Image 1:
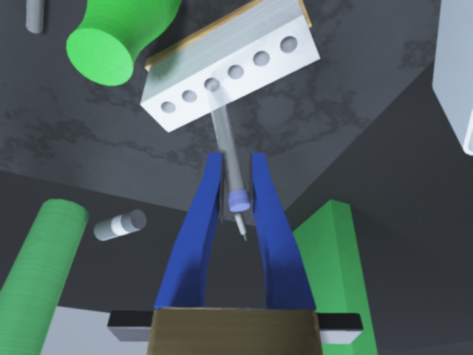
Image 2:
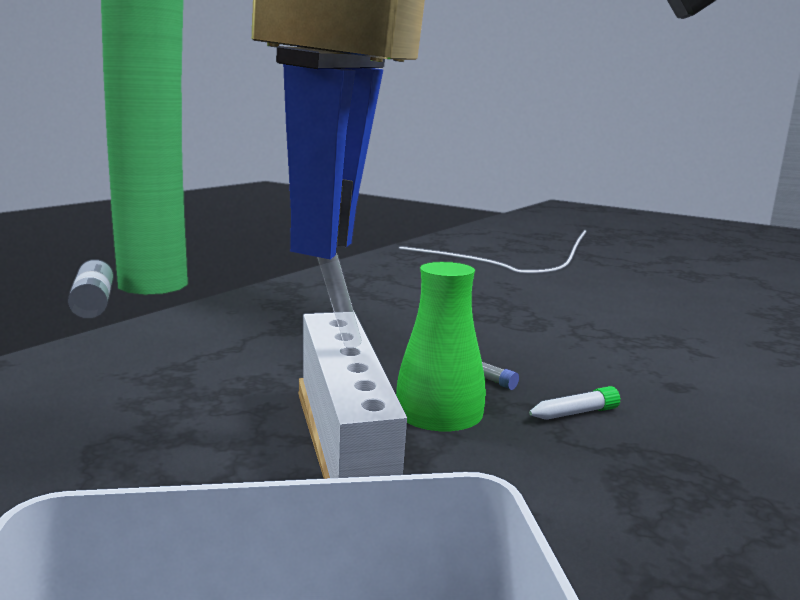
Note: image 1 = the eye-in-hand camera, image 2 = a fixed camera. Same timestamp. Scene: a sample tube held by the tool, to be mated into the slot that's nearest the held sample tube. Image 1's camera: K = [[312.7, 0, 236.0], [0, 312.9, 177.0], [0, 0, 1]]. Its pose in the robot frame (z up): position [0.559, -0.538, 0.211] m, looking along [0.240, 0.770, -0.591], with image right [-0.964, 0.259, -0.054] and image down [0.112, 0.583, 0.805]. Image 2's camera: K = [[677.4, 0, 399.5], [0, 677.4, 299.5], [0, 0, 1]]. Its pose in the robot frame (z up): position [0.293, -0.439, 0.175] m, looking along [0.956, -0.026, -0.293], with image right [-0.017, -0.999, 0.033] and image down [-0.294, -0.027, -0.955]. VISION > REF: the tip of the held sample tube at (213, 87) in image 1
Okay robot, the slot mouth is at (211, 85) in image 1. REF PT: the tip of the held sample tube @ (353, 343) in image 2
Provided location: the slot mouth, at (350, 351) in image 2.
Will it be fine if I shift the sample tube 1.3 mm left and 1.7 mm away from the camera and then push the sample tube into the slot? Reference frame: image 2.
Not yet. Swing the sample tube's tail end 16° right and 6° away from the camera, pivoting on its tip. Then make that move, and slide it straight in.
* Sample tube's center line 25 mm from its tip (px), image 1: (221, 120)
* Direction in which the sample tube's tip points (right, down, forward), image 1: [-0.20, -0.89, 0.42]
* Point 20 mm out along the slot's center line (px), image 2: (351, 315)
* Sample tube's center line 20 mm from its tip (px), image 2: (343, 309)
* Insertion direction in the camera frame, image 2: [-0.06, 0.92, 0.38]
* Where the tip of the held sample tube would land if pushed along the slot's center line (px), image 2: (353, 352)
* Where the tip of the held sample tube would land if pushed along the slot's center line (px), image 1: (213, 82)
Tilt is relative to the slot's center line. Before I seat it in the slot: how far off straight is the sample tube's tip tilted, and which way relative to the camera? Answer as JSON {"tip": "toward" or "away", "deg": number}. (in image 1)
{"tip": "toward", "deg": 13}
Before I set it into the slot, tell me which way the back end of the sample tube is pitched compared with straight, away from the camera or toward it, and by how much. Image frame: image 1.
Away from the camera by 13°
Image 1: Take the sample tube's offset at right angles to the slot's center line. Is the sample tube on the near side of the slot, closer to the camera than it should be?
Yes
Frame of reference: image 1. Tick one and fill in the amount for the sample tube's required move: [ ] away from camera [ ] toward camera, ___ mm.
Away from camera, 1.8 mm
